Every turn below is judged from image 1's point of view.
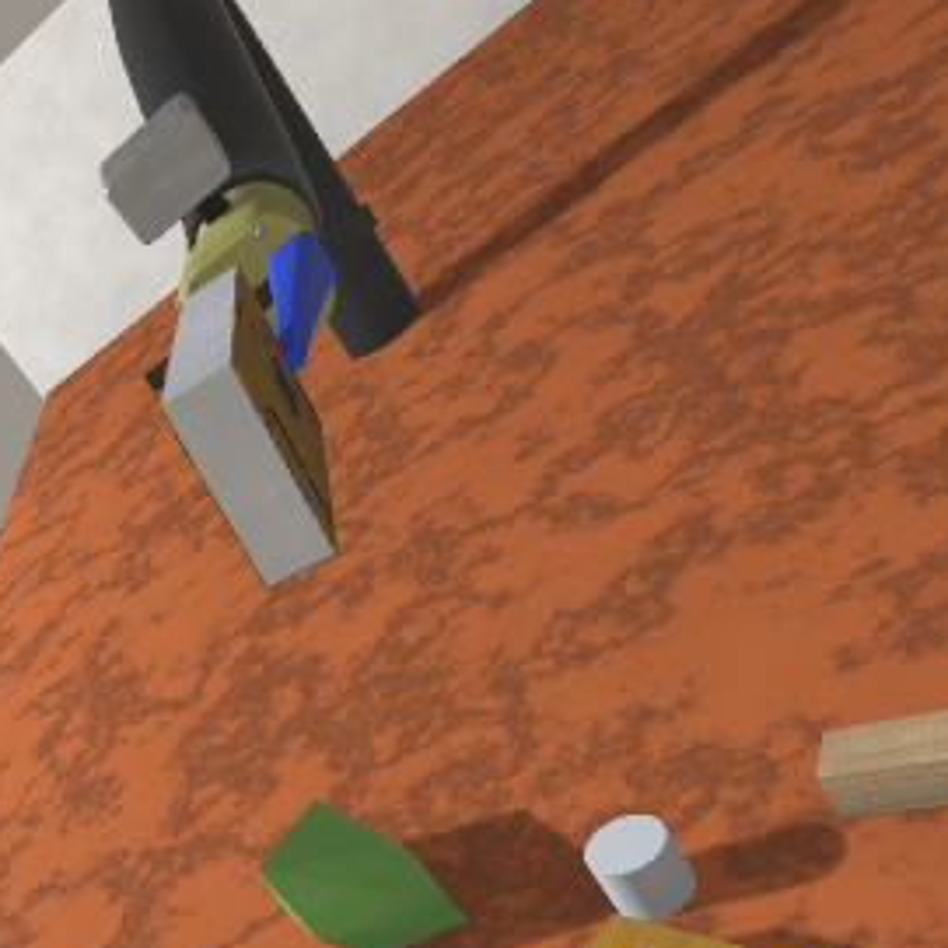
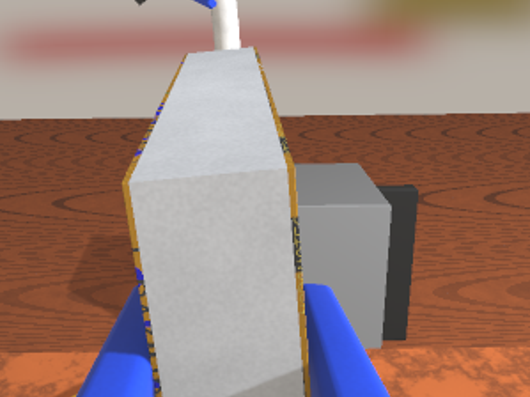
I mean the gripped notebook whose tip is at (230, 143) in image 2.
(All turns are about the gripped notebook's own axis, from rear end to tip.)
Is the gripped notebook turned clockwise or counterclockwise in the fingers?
Clockwise
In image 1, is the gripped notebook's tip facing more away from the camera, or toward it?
Toward
